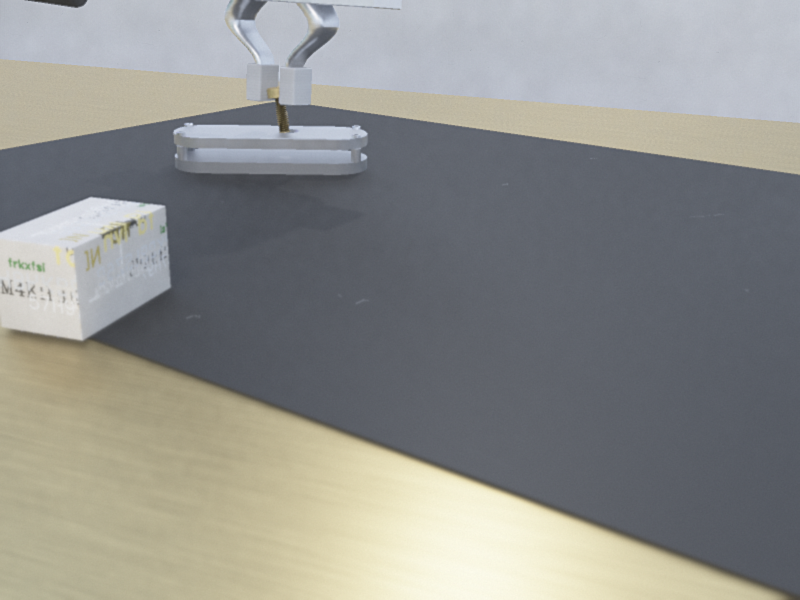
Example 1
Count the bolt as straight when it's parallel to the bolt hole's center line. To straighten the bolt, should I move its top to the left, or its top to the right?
Top to the right
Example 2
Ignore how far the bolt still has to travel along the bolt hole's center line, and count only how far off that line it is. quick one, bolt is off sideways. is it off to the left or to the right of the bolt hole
to the left
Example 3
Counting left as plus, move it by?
-2.7 mm
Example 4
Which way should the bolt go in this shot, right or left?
It should go right.
